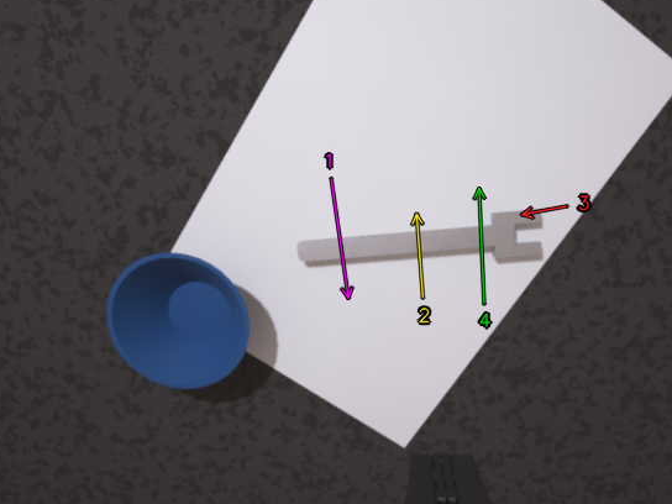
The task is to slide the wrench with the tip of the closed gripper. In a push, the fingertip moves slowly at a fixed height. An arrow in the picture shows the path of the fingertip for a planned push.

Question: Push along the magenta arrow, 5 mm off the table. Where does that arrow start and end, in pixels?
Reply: From [331, 178] to [348, 298]

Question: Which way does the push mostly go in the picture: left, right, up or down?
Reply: down

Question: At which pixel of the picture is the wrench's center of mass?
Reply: [429, 240]

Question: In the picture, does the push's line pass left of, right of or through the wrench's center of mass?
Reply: Left of it

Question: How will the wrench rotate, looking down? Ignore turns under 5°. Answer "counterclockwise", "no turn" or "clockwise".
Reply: counterclockwise
